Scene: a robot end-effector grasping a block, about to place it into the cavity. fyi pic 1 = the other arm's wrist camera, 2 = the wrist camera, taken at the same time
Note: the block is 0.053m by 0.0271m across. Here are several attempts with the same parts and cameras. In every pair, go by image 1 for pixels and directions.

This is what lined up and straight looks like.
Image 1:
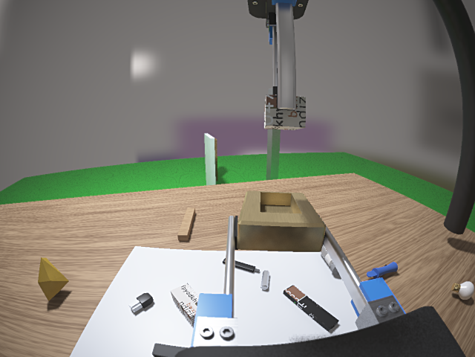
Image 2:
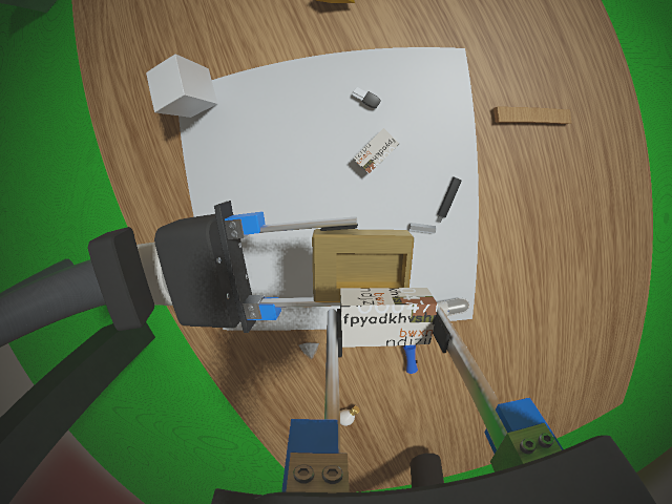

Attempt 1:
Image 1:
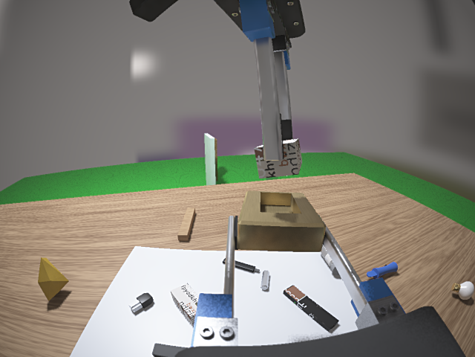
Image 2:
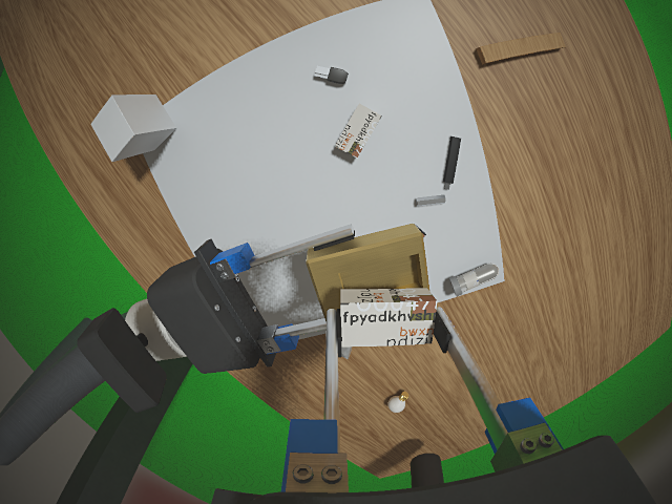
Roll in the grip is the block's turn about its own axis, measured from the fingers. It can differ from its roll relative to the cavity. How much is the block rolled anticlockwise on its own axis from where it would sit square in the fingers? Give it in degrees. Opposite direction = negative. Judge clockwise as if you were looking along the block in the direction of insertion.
1
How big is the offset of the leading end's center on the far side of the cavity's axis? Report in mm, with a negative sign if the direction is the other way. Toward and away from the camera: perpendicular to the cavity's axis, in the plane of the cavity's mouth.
-4.3
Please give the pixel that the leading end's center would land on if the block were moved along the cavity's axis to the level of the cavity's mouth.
(281, 203)

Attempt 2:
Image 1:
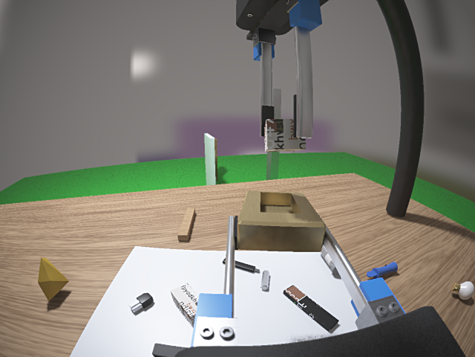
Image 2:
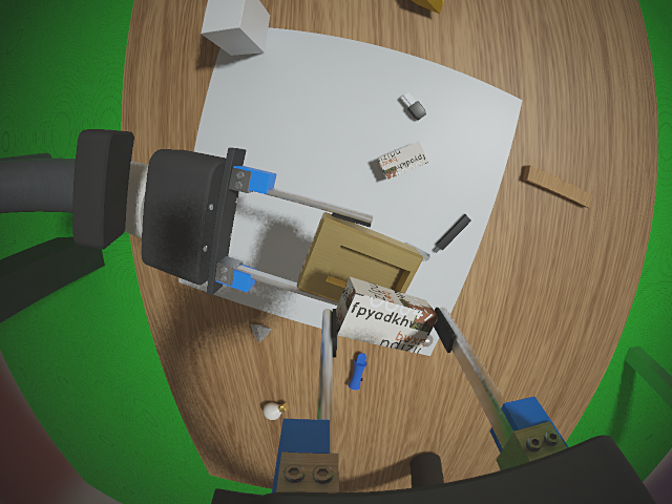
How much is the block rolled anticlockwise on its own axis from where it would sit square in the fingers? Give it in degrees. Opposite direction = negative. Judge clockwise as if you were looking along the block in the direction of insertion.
-20
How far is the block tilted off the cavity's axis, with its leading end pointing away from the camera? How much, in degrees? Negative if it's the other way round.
-5
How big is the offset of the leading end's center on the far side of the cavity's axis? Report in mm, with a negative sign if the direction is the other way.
4.2
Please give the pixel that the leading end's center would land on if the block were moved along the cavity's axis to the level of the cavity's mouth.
(279, 199)

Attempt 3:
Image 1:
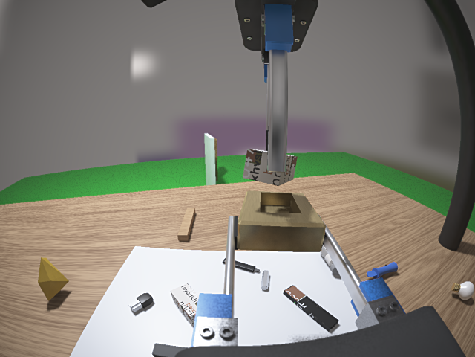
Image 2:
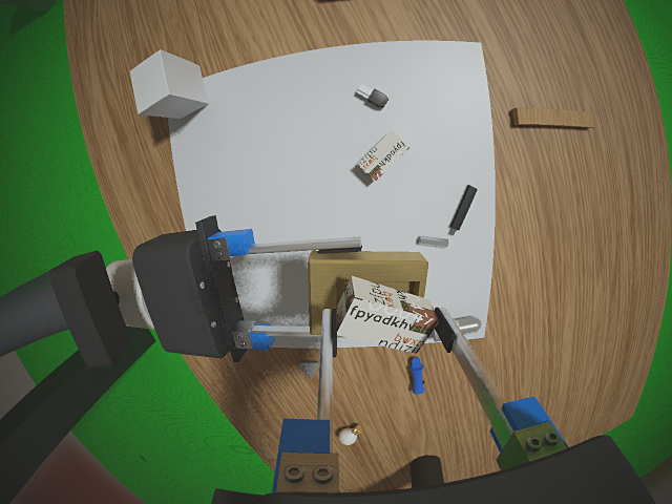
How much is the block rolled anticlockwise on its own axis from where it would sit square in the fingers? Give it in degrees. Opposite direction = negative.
-20
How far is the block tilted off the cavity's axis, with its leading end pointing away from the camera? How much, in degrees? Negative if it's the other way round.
-3
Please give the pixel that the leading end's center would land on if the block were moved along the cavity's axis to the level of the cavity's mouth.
(269, 200)
